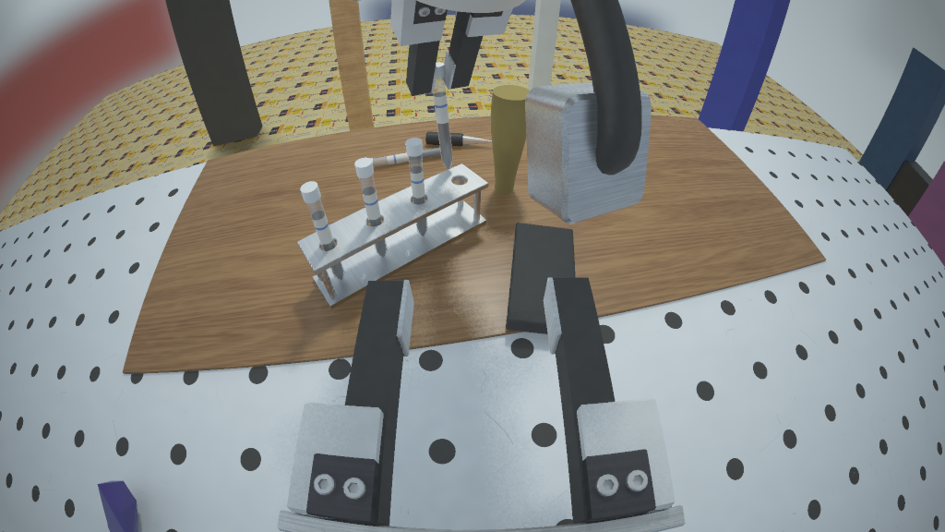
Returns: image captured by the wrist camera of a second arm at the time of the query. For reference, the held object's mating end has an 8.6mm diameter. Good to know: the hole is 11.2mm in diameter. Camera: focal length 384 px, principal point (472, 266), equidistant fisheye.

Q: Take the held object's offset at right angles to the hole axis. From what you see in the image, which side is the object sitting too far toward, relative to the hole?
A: The left
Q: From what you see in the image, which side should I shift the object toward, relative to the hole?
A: The right
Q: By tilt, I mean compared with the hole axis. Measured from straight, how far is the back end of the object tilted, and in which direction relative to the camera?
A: 2°, away from the camera
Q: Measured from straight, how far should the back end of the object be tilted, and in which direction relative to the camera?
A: 2°, toward the camera
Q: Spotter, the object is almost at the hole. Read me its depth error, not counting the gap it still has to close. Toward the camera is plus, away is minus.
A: -13 mm
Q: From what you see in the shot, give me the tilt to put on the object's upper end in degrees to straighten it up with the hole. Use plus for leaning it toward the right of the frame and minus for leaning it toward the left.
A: 4°
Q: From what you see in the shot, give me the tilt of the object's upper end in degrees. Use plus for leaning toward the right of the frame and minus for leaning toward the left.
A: -4°
